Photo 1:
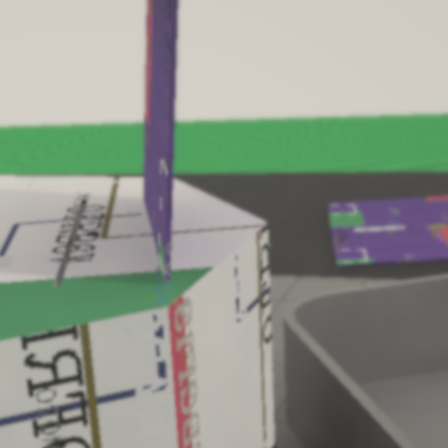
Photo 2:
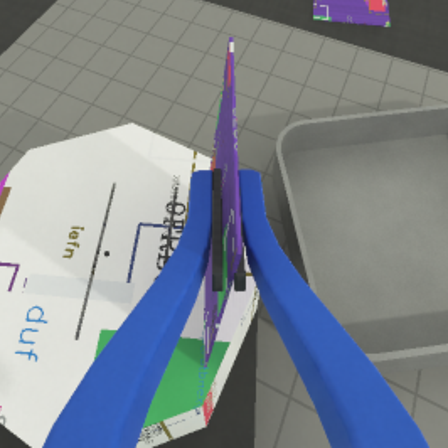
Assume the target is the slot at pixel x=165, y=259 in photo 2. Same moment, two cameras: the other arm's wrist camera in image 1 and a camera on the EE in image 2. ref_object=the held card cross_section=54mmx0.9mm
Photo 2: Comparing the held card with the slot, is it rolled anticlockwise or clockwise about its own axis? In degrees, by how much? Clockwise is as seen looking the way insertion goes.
anticlockwise, 5°

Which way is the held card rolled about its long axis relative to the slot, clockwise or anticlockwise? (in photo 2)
anticlockwise

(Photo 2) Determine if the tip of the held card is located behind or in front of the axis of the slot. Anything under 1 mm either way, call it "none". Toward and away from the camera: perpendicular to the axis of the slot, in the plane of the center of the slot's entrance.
in front

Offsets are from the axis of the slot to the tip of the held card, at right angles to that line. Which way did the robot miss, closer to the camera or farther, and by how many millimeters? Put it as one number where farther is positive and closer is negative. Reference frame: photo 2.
-7.6 mm

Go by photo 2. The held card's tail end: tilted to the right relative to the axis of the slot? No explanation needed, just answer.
yes

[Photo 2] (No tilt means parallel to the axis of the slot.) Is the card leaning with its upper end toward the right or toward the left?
Its upper end is leaning toward the right.
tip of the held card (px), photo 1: (154, 234)
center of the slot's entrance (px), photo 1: (72, 236)
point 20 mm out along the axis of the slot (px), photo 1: (59, 118)
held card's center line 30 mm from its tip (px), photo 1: (159, 45)
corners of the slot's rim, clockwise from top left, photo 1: (81, 200), (87, 199), (61, 283), (53, 283)
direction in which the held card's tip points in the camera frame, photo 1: [0.00, 0.90, 0.44]
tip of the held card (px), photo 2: (205, 274)
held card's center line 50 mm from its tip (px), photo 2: (219, 205)
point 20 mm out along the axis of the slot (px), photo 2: (160, 234)
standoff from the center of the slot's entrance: 0.4 mm
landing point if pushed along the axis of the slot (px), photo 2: (205, 274)
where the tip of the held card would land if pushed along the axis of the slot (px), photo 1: (155, 236)
